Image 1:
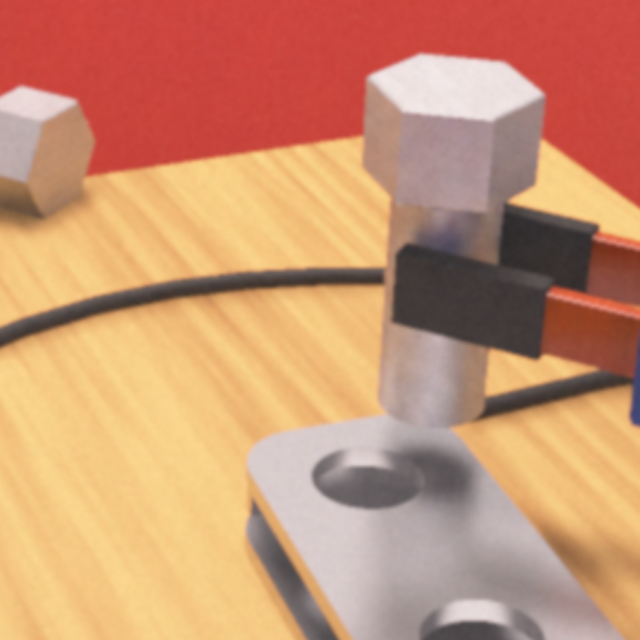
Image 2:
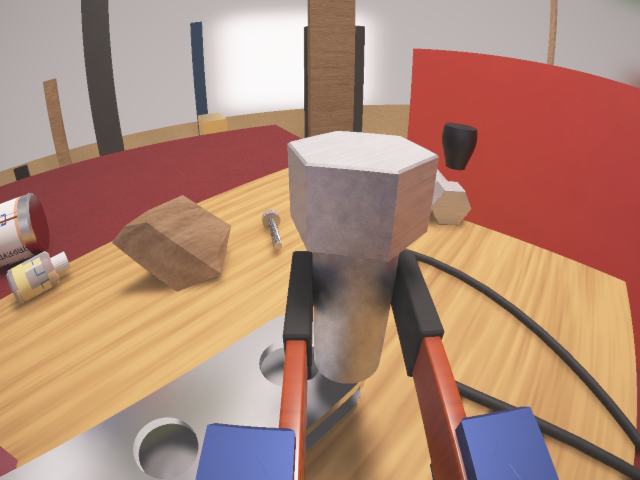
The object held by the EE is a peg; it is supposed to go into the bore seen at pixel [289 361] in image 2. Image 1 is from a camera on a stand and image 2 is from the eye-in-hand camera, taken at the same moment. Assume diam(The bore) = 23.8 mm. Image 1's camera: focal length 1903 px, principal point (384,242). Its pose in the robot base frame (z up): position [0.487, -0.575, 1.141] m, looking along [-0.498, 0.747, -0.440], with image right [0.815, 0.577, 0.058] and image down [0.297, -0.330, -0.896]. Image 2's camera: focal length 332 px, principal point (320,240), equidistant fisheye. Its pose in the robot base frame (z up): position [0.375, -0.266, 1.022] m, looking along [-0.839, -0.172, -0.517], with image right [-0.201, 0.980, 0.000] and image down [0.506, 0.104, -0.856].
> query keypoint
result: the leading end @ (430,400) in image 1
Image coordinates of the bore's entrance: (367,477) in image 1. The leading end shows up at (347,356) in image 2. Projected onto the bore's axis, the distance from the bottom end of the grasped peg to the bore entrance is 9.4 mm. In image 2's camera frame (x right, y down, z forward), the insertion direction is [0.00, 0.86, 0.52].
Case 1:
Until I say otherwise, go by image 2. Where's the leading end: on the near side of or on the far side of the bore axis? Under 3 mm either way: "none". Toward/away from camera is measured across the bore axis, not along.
Near side
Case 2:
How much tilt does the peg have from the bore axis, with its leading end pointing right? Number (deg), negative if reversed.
0
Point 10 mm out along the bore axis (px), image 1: (370,437)
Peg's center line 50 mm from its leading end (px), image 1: (447,190)
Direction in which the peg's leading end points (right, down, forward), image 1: [-0.06, 0.90, 0.44]
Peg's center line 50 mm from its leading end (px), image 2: (356,234)
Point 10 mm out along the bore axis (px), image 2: (288,345)
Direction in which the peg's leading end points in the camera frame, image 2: [0.00, 0.86, 0.52]
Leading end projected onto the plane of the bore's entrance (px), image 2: (345,372)
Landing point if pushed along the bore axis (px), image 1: (427,436)
